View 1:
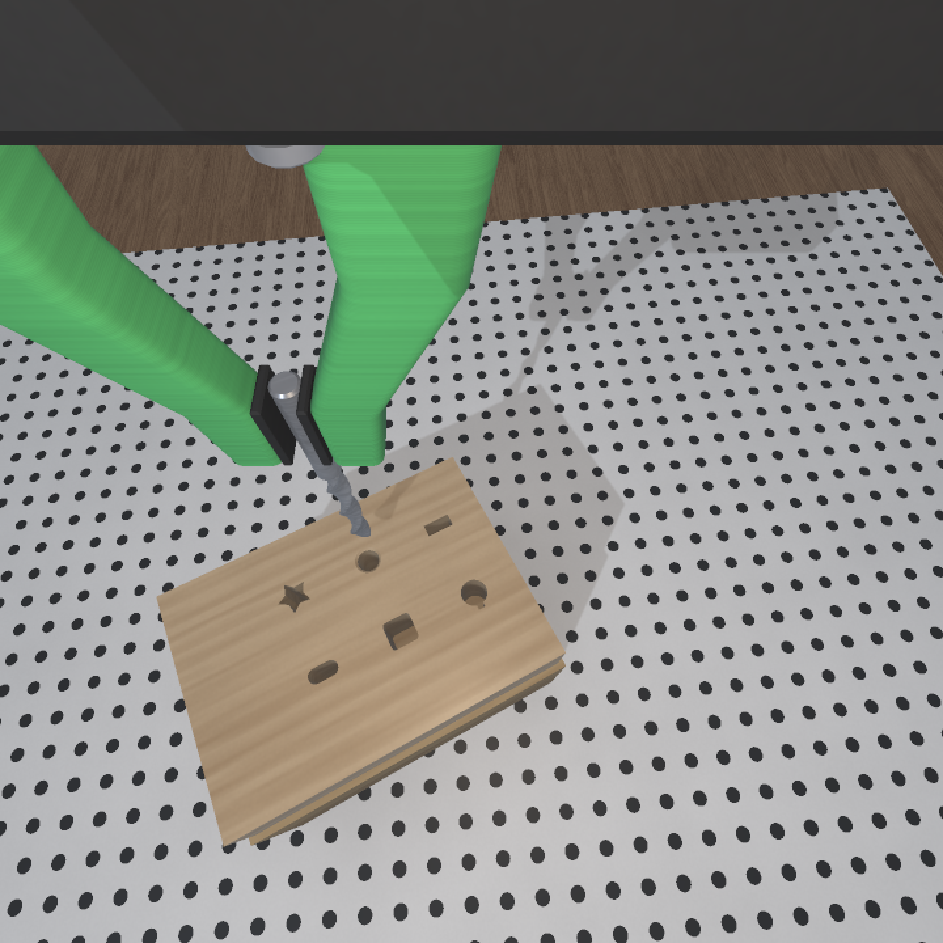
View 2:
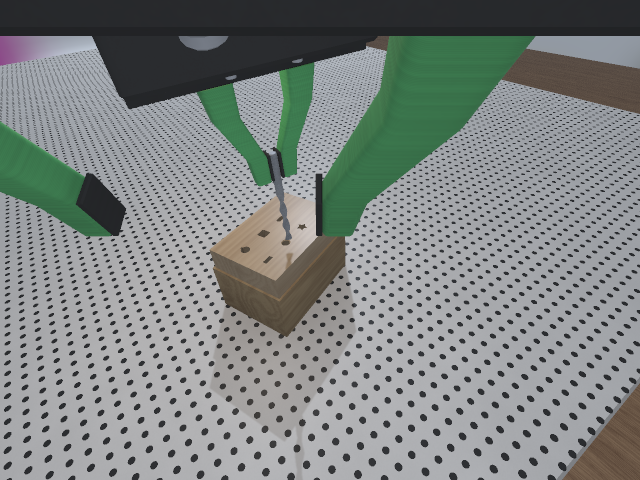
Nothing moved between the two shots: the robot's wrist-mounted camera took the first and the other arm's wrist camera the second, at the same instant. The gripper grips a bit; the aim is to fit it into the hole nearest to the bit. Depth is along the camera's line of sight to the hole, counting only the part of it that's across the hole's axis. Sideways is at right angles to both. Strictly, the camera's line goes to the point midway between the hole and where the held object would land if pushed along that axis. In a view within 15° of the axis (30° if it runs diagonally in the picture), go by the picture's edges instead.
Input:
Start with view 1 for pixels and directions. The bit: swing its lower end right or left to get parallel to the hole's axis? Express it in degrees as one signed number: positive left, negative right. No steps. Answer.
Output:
-1
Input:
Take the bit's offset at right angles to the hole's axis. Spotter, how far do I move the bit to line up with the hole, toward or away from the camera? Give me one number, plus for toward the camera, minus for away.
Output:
+5 mm
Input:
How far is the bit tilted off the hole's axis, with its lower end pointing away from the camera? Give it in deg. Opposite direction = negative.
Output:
+1
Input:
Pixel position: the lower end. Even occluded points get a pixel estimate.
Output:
[361, 532]
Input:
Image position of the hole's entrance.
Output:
[368, 559]
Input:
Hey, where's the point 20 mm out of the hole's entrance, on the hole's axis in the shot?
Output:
[351, 534]
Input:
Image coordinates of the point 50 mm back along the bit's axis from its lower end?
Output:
[312, 438]
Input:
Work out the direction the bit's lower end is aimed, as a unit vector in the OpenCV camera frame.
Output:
[0.00, 0.43, 0.90]
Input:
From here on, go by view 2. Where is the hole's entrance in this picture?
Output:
[285, 242]
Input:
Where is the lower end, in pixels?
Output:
[288, 238]
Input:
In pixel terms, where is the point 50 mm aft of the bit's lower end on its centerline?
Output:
[277, 178]
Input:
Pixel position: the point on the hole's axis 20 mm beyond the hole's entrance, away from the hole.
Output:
[282, 220]
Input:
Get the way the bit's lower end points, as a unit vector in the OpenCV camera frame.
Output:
[0.09, 0.75, 0.66]
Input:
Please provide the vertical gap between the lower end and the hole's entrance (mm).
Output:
7 mm
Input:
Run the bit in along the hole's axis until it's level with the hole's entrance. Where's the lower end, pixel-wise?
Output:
[289, 246]
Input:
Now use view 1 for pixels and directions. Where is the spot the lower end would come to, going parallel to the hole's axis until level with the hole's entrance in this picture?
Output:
[366, 541]
